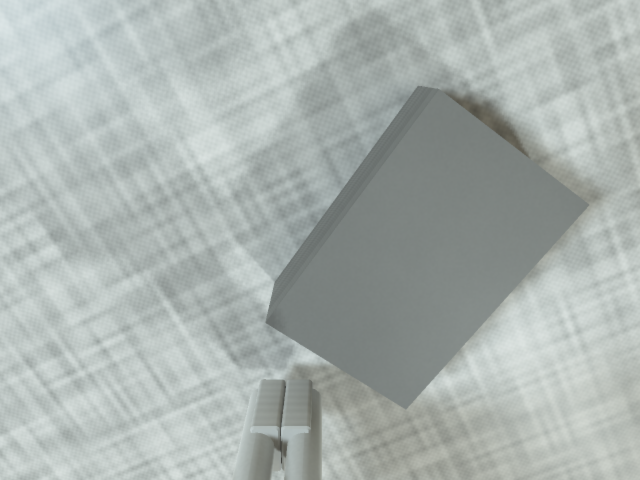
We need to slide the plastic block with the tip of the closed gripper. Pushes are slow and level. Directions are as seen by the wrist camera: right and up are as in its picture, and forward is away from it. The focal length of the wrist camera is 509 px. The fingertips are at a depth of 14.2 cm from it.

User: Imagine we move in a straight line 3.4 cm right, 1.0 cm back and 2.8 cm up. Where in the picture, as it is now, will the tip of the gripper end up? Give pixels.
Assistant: (416, 301)

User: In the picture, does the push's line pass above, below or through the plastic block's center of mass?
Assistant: Below it

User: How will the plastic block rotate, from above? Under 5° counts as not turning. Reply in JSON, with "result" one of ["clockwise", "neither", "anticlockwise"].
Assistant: {"result": "anticlockwise"}
